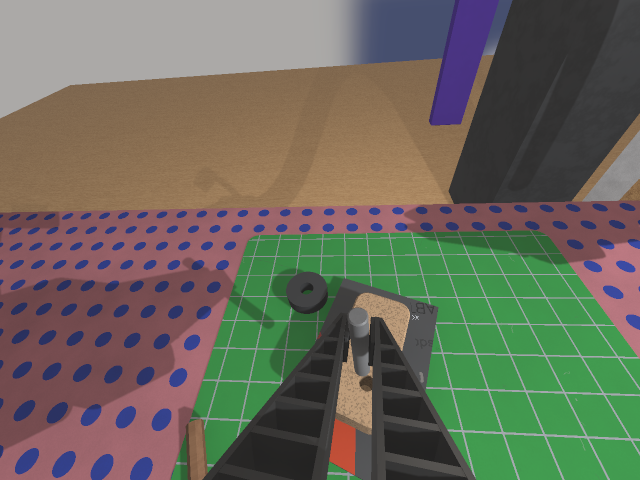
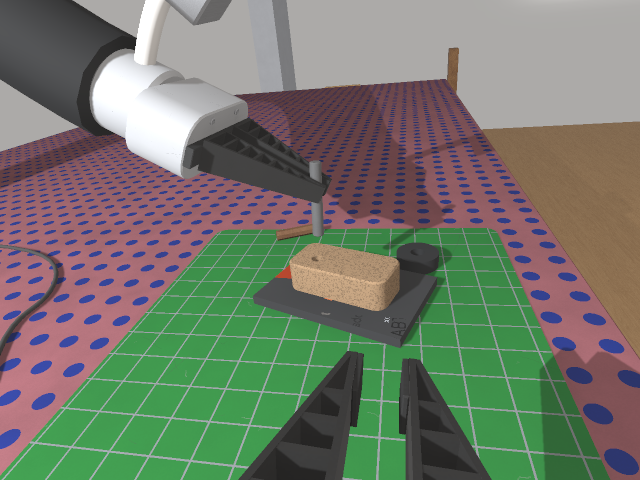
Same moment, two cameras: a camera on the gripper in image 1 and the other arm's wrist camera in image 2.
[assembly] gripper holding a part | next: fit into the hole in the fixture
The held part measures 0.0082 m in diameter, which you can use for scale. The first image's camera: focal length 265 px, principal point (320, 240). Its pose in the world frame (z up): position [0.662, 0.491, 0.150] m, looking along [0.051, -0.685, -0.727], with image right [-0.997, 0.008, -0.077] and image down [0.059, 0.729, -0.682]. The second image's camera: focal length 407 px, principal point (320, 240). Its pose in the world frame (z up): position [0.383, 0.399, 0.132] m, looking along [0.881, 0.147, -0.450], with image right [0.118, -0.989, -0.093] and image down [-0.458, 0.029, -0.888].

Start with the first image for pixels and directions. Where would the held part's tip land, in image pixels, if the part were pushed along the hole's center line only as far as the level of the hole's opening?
(360, 379)

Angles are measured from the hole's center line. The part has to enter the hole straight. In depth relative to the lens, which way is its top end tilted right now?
Away from the lens

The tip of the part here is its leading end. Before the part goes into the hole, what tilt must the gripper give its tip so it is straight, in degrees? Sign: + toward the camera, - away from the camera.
-2°

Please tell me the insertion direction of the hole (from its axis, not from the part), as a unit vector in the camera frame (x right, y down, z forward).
[0.08, 0.68, 0.73]

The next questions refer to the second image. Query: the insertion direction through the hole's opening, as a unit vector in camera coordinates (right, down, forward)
[0.09, 0.89, 0.45]

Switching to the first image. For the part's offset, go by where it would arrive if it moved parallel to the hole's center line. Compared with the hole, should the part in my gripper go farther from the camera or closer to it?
It should go closer to the camera.

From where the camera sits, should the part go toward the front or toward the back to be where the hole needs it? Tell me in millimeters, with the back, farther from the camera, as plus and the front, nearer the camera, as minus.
-1 mm

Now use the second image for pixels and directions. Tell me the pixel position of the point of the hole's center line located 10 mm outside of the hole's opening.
(316, 246)

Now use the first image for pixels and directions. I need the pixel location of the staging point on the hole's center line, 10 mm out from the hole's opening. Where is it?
(367, 377)

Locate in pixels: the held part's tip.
(362, 368)

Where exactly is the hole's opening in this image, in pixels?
(366, 383)

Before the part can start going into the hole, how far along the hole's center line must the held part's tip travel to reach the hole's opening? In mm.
18 mm

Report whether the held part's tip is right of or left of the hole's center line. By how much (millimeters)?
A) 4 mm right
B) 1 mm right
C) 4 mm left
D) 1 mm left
C

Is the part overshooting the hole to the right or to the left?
left

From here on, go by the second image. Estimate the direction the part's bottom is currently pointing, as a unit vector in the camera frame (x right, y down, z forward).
[0.04, 0.92, 0.40]

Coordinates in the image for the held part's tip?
(318, 234)

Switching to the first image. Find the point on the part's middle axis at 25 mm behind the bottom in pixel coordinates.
(360, 348)

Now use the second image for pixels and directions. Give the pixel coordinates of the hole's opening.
(317, 258)

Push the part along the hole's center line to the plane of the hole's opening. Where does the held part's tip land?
(320, 256)
